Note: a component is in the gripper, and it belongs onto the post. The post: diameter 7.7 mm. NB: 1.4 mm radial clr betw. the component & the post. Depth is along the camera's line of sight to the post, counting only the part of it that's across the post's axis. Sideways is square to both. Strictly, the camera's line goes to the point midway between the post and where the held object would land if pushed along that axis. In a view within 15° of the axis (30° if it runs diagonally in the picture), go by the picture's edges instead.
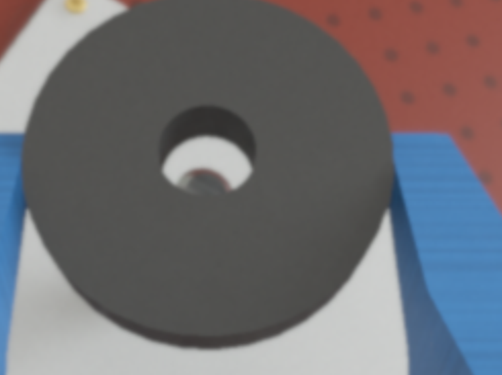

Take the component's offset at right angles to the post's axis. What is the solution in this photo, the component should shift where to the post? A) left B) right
B

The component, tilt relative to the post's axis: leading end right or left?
right

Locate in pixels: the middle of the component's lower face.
(207,178)

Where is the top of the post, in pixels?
(206,193)

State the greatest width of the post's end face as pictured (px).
43

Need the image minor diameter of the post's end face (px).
39

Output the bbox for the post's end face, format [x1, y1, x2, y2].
[185, 173, 226, 213]

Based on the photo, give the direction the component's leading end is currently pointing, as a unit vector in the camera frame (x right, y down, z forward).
[0.01, 0.37, 0.93]

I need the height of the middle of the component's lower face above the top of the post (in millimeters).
4

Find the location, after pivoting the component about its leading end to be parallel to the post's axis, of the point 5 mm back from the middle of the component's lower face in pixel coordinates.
(216,163)

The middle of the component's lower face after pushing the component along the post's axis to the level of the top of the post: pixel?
(200,190)
